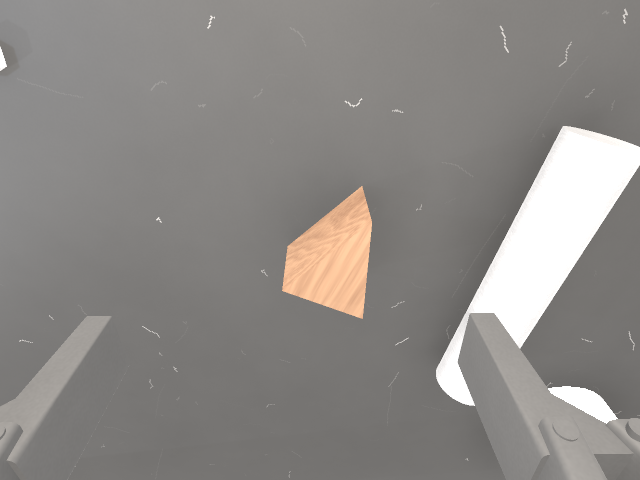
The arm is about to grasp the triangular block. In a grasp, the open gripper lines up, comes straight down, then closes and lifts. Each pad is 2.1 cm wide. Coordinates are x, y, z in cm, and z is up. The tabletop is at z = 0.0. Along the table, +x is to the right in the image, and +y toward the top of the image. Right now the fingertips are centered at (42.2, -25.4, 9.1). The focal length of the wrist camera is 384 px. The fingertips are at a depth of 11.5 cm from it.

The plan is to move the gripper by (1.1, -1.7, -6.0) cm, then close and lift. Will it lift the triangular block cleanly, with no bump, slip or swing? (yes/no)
yes

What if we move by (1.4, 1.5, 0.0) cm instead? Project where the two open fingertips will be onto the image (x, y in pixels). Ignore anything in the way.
(159, 301) and (524, 298)

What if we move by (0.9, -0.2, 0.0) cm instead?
(154, 345) and (493, 342)
